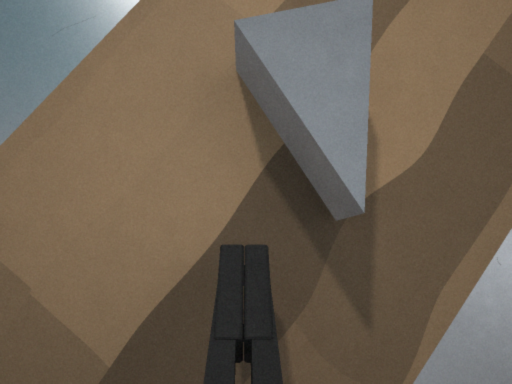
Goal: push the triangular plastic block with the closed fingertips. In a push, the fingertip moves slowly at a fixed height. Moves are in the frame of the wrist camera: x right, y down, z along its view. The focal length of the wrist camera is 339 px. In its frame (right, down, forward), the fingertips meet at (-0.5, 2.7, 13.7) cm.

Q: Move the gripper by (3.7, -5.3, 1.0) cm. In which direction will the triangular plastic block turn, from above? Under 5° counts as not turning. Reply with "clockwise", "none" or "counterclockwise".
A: counterclockwise

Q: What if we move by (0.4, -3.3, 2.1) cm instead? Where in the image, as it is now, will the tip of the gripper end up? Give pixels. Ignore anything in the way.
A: (254, 179)

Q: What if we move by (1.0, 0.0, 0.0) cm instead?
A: (268, 256)

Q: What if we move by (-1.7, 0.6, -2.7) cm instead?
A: (188, 292)
